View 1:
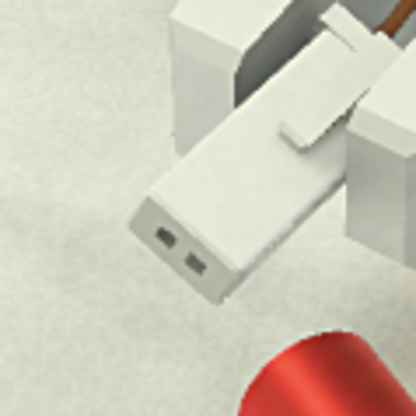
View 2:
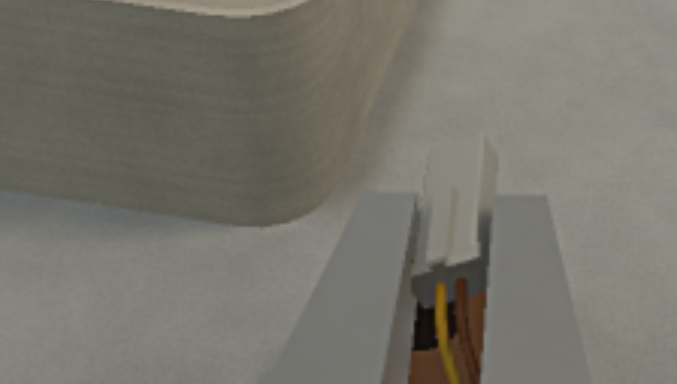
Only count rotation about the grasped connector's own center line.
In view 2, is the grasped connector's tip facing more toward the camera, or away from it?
away

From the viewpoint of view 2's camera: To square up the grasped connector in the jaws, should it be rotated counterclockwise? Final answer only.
no
